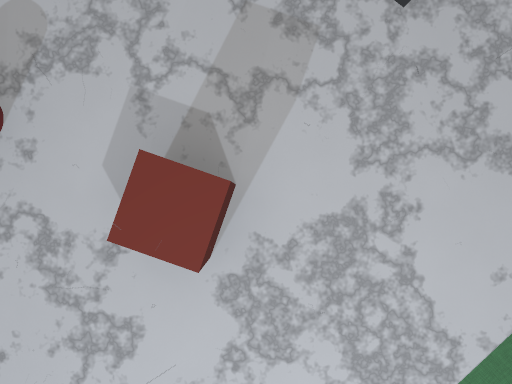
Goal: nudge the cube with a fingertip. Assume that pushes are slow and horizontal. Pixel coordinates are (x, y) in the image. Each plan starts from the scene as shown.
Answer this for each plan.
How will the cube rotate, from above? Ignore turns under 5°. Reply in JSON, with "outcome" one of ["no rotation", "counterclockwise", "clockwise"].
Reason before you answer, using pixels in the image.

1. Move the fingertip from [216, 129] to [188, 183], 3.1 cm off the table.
Center of mass: [178, 209]
The line of the push goes through the center of mass.
That leaves almost no lever to turn it.
Answer: {"outcome": "no rotation"}

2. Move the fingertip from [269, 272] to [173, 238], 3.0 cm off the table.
Center of mass: [178, 209]
Looking along the push, its line passes 1.3 cm left of the center of mass.
Pushing on the left turns it clockwise.
Answer: {"outcome": "clockwise"}

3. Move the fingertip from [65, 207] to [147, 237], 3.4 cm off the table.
Center of mass: [178, 209]
Looking along the push, its line passes 1.6 cm right of the center of mass.
Pushing on the right turns it counterclockwise.
Answer: {"outcome": "counterclockwise"}

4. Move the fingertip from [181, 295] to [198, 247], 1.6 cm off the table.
Center of mass: [178, 209]
Looking along the push, its line passes 1.5 cm right of the center of mass.
Pushing on the right turns it counterclockwise.
Answer: {"outcome": "counterclockwise"}

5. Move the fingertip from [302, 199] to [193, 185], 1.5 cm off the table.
Center of mass: [178, 209]
Looking along the push, its line passes 1.3 cm right of the center of mass.
Pushing on the right turns it counterclockwise.
Answer: {"outcome": "counterclockwise"}

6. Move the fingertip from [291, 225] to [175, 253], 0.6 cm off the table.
Center of mass: [178, 209]
Looking along the push, its line passes 2.2 cm left of the center of mass.
Pushing on the left turns it clockwise.
Answer: {"outcome": "clockwise"}

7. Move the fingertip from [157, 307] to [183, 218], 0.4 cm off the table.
Center of mass: [178, 209]
The line of the push goes through the center of mass.
That leaves almost no lever to turn it.
Answer: {"outcome": "no rotation"}
